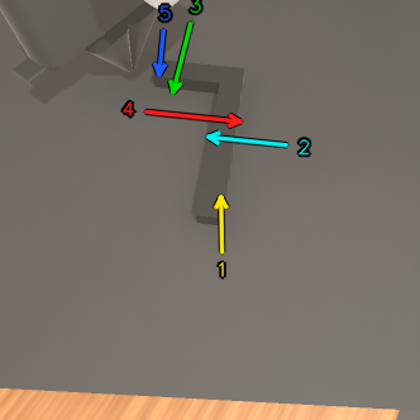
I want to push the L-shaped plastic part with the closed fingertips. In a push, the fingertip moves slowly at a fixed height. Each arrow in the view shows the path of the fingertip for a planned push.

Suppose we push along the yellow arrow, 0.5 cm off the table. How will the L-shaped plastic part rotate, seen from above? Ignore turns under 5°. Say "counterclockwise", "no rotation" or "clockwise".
no rotation
